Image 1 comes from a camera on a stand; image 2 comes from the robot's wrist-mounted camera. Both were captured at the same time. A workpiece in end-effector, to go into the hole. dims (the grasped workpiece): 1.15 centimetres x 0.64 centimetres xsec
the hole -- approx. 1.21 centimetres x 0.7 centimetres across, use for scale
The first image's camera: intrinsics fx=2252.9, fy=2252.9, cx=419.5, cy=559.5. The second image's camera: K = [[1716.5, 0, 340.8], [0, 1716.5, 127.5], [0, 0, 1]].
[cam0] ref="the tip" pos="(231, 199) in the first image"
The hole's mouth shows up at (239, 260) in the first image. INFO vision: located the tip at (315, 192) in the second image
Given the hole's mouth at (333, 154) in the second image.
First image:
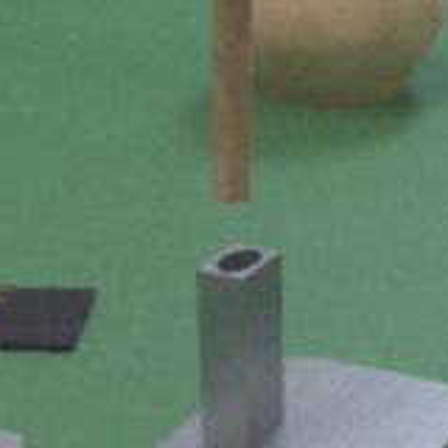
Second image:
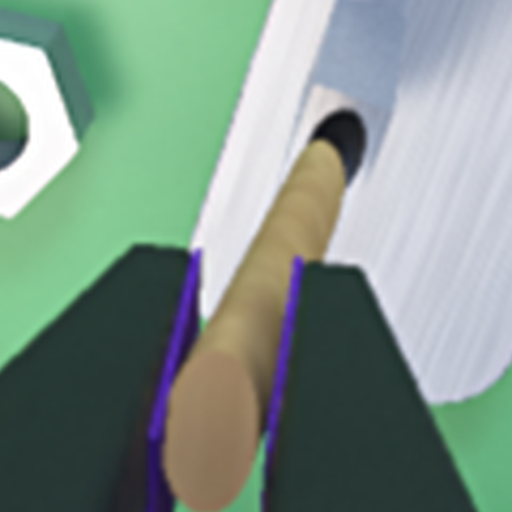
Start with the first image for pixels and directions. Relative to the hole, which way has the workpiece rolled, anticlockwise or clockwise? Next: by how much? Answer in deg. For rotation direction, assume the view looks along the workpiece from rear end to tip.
14 deg anticlockwise
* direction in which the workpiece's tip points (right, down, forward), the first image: [-0.03, 0.95, 0.31]
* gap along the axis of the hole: 11.8 mm
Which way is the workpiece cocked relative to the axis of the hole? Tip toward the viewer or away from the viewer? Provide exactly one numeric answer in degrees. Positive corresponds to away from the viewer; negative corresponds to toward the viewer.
-11
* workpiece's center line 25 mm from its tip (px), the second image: (291, 247)
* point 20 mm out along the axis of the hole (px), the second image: (319, 226)
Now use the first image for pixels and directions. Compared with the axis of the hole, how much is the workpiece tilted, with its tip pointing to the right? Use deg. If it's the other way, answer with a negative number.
-2
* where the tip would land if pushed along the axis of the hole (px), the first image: (233, 259)
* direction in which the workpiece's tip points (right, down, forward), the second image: [0.08, -0.17, 0.98]
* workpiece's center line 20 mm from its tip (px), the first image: (232, 87)
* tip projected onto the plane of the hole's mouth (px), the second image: (324, 151)
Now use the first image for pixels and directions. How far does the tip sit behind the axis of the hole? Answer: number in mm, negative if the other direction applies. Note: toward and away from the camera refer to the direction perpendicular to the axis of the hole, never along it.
0.5
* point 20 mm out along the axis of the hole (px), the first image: (236, 157)
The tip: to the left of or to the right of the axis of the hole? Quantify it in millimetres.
1.1 mm left
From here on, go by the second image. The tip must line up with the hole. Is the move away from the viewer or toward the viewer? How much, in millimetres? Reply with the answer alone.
0.1 mm away
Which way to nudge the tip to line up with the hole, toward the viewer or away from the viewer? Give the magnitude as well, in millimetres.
0.1 mm away
